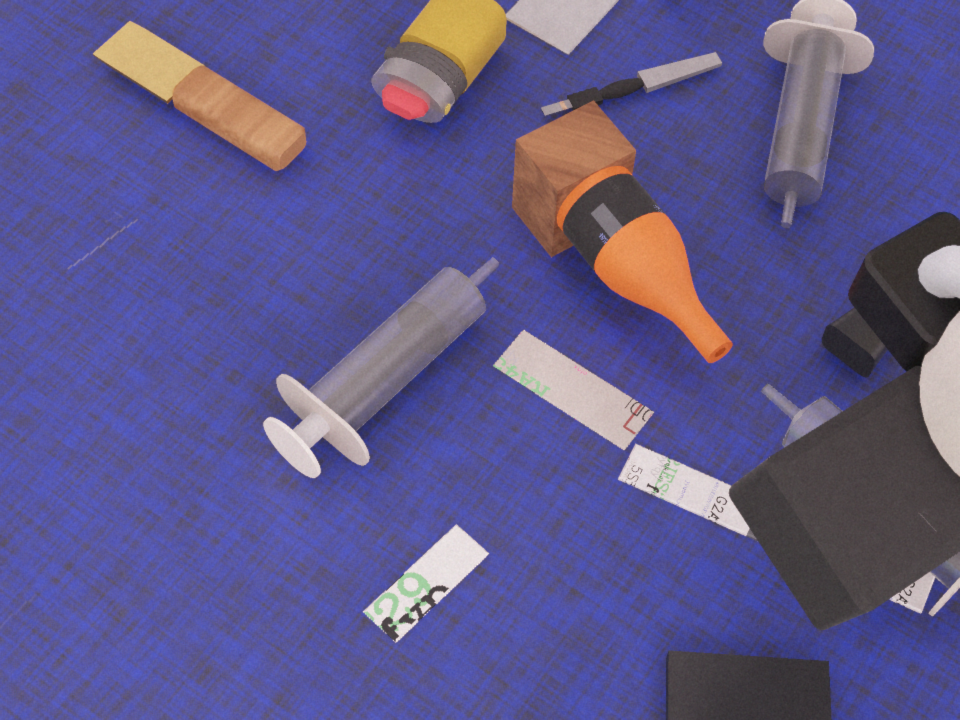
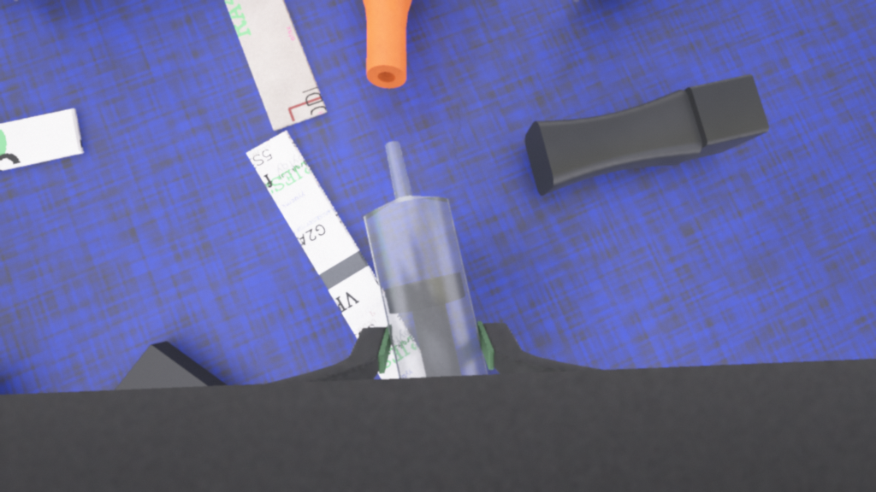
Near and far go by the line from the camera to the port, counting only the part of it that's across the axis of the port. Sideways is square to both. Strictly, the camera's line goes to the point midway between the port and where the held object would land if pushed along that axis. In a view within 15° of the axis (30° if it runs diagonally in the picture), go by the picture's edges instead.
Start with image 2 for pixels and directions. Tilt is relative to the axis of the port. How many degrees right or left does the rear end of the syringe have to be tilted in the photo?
12° left.

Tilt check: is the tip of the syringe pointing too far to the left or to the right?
left

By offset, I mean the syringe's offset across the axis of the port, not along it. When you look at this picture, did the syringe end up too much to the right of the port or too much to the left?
right

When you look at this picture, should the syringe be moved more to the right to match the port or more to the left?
left

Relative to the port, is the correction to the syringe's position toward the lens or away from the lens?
Away from the lens

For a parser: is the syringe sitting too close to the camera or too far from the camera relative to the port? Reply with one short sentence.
It is too close to the camera.

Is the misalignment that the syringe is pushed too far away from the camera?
No
